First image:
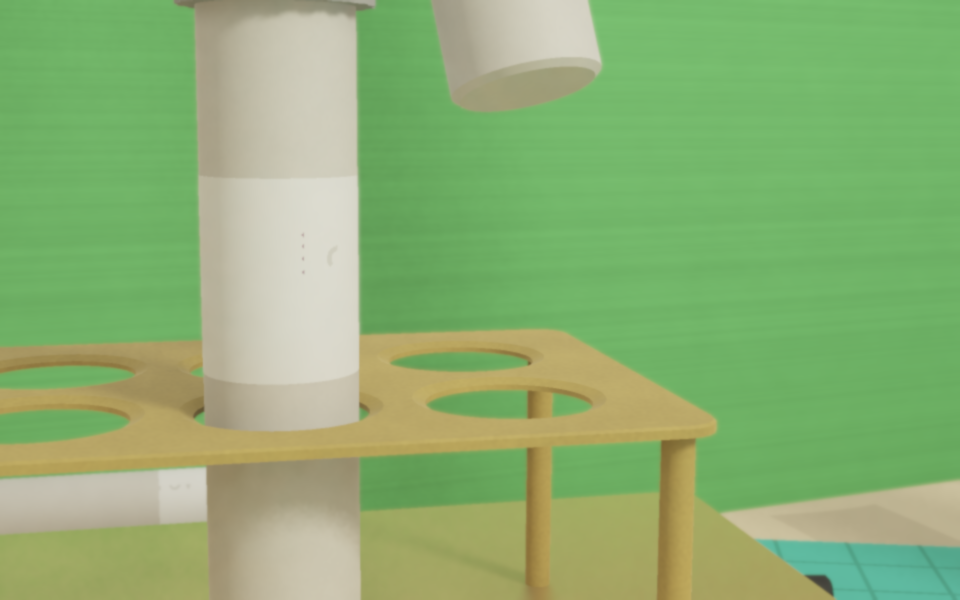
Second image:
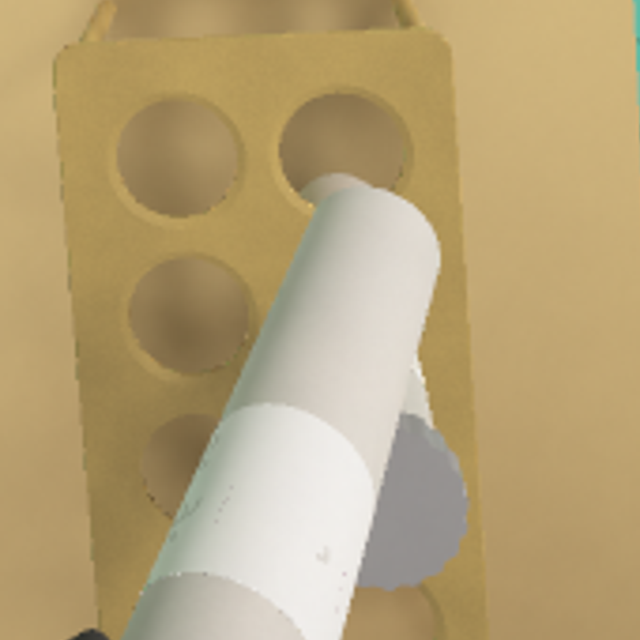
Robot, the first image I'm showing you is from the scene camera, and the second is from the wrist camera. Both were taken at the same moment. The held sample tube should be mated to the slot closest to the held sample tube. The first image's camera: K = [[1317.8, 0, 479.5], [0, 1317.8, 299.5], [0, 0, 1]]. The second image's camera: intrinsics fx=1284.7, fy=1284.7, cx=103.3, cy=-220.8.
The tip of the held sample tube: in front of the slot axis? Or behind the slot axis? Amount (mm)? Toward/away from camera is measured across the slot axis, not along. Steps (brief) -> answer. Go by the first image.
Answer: The first image: tip at (527, 90), slot at (509, 396)
The second image: tip at (374, 242), slot at (341, 155)
Let g be the gap along the axis, d the offset away from the first image's camera, and s the offset to the right in the first image
s ≈ 2.3 mm
In the first image it looks 44.9 mm out along the axis: 0.98 g + 0.22 d = 44.9
In the second image it looks 3.1 mm across the axis (right is positive): -0.94 d + 0.35 s = 3.1
Solving: g = 46.4 mm, d = -2.4 mm
Answer: in front, 2.4 mm

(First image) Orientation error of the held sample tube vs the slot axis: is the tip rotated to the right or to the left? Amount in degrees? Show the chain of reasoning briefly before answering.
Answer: Tip at (527, 90)
10 mm back along its center line: (514, 25)
If it were straight, that would be at (528, 20)
The difference has a component of 14.4 px to the left
At about 6.81 px/mm, that's 14.4 / 6.81 = 2.1 mm
Its rear end leans asin(2.1 / 10) = 12° that way, so its tip points to the right
Answer: right, 12 degrees

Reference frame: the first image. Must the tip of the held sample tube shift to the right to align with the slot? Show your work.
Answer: Tip at (527, 90), slot at (509, 396)
Gap along the axis ≈ 46.6 mm
Pushed straight in, it lands at (524, 400)
Its miss has a component of 15.2 px to the right
Scale that way ≈ 6.54 px/mm
Offset = 15.2 / 6.54 = 2.3 mm
Answer: no

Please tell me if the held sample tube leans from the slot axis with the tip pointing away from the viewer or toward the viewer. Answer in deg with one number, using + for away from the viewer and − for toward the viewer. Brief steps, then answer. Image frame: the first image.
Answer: If it were straight, the held sample tube would be seen about 91° from end-on
It's seen about 104° from end-on
Its rear end leans 104 - 91 = 13° away from the viewer, so its tip points toward the viewer
Answer: -13
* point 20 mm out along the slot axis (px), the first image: (510, 267)
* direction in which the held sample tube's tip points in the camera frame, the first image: [0.20, 0.97, -0.11]
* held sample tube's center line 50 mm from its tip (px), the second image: (302, 443)
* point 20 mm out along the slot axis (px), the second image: (347, 192)
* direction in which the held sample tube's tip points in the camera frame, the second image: [0.39, -0.23, 0.89]
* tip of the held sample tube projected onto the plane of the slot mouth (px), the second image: (355, 147)
